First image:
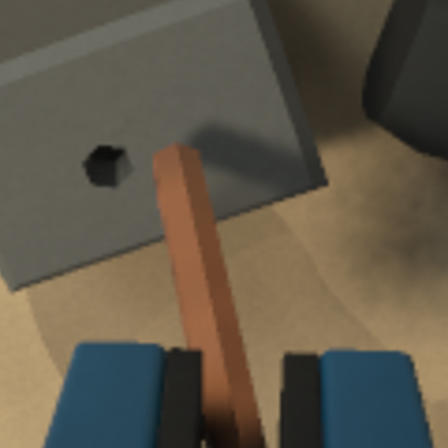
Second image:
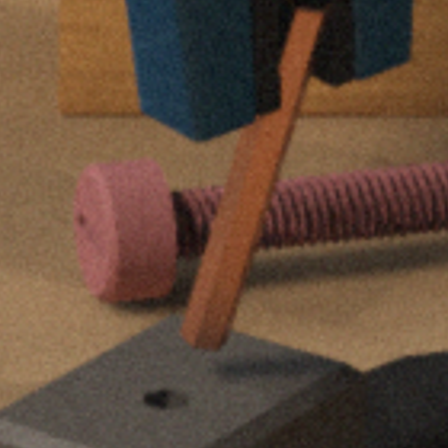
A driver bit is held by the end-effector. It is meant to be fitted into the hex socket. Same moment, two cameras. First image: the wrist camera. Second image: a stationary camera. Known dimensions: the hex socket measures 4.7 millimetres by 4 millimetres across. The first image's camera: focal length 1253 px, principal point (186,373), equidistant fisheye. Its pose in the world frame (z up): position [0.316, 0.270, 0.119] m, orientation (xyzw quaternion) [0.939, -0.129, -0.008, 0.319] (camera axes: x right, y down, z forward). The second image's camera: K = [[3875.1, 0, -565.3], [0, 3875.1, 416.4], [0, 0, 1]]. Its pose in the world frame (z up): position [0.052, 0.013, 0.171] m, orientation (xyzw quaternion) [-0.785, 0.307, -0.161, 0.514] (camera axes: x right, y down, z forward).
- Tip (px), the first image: (175,159)
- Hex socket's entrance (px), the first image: (107,166)
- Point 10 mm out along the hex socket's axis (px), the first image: (109,223)
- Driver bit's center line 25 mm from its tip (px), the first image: (225,395)
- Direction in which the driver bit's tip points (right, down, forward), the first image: [-0.15, -0.79, 0.60]
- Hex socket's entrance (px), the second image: (166,399)
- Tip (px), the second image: (203,339)
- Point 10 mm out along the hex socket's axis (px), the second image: (168,298)
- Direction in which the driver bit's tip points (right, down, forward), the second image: [-0.13, 0.80, 0.59]
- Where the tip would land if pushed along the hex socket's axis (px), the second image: (202,376)
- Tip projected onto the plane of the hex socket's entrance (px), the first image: (172,140)

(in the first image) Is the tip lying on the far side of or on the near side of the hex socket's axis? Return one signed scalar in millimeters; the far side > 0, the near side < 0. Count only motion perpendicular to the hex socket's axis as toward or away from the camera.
-2.1

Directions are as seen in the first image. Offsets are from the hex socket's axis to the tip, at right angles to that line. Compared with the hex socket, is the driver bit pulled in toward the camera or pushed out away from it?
Pulled in

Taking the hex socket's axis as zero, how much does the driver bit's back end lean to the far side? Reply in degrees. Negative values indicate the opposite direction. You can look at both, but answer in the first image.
16

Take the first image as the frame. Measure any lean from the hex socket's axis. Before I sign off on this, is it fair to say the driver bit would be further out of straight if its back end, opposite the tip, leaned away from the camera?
Yes

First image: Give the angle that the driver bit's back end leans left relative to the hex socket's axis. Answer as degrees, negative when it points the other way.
-4

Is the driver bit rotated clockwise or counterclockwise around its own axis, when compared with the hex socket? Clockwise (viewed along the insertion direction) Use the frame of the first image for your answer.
Clockwise

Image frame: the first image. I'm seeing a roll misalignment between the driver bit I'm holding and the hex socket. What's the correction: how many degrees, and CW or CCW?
20° CCW

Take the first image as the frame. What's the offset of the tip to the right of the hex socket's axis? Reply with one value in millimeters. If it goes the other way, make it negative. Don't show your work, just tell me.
5.8

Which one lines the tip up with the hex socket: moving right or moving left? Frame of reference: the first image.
Left
